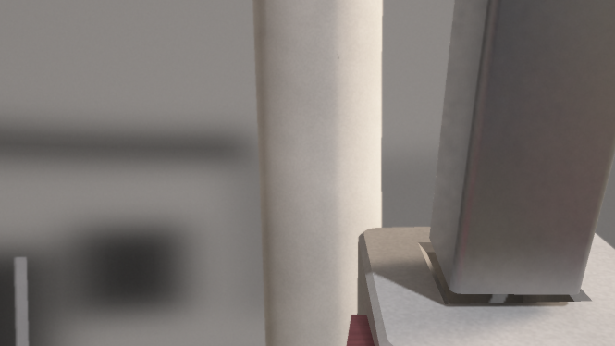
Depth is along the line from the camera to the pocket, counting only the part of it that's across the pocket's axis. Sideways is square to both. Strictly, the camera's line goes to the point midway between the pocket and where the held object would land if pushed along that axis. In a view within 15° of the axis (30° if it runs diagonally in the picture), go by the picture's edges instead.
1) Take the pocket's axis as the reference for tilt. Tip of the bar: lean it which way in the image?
Right

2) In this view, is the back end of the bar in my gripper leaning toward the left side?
No

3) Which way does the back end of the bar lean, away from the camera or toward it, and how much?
Toward the camera, 2.4 degrees.

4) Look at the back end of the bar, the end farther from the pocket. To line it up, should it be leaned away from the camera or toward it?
Away

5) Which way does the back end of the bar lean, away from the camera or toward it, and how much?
Toward the camera, 2.4 degrees.

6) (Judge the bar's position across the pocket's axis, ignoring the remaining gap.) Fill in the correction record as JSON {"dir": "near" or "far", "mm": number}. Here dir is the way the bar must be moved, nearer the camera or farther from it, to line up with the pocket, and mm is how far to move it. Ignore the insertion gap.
{"dir": "far", "mm": 4.1}

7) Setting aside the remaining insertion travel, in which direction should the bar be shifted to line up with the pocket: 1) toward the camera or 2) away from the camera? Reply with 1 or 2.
2
